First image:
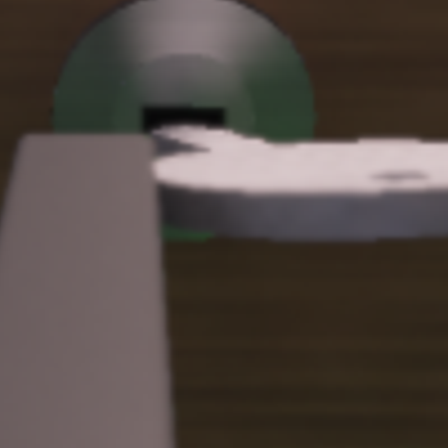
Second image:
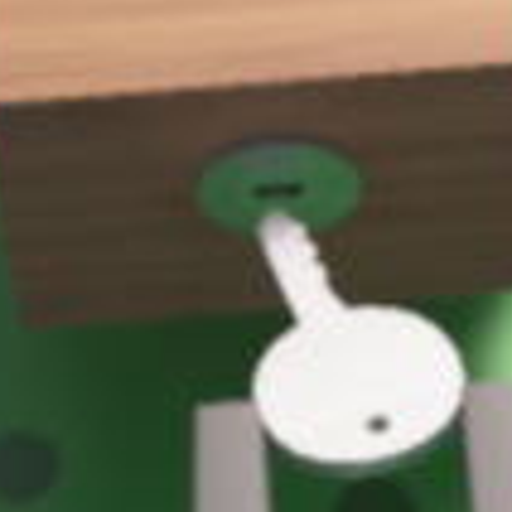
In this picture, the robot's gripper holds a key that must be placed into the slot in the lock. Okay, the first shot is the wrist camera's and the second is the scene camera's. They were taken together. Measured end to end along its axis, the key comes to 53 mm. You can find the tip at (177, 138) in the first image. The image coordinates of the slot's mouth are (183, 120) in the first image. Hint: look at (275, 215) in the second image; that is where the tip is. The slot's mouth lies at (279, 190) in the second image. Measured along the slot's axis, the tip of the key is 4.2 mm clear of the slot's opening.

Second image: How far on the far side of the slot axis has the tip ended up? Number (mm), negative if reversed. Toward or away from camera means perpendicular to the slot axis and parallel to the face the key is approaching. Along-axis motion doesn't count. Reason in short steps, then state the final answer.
The second image: tip at (275, 215), slot at (279, 190)
The first image: tip at (177, 138), slot at (183, 120)
Let g be the gap along the axis, d the offset away from the second image's camera, and s the offset to the right in the second image
s ≈ -0.7 mm
In the second image it looks 3.6 mm out along the axis: 0.84 g + 0.55 d = 3.6
In the first image it looks 1.5 mm out along the axis: 0.35 g + 0.93 d + 0.14 s = 1.5
Solving: g = 4.2 mm, d = 0.1 mm
Answer: 0.1
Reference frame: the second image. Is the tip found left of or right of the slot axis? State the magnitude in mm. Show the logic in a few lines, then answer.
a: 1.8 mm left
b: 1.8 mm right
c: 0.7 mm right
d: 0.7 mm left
Tip at (275, 215), slot at (279, 190)
Gap along the axis ≈ 4.2 mm
Pushed straight in, it lands at (274, 191)
Its miss has a component of 4.5 px left
Scale that way ≈ 6.82 px/mm
Offset = 4.5 / 6.82 = 0.7 mm
Answer: d
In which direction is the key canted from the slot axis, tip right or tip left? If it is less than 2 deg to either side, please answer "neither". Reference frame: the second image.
Left
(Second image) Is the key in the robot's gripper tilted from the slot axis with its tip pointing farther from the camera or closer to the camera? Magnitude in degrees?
16 deg farther
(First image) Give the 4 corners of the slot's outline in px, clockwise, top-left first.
(141, 106), (225, 106), (225, 134), (141, 134)
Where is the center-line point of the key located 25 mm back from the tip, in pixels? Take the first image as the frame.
(278, 166)
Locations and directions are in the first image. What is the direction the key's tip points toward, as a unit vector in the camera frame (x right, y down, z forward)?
[-0.27, -0.11, 0.96]
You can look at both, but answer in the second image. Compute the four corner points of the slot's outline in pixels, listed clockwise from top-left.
(252, 187), (304, 183), (305, 193), (253, 197)
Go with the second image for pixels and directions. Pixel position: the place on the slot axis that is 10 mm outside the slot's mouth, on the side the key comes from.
(282, 249)
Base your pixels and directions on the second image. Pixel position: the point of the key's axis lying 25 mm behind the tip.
(329, 327)
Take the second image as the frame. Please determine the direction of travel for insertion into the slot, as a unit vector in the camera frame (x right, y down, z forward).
[-0.04, -0.70, 0.71]
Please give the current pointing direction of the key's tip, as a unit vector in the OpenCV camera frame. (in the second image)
[-0.29, -0.44, 0.85]
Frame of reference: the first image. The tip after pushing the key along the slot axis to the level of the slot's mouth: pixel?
(176, 121)
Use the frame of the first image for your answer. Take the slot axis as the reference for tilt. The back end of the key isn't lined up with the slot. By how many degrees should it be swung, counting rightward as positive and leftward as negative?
-17°
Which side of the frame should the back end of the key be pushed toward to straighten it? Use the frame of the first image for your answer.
Left
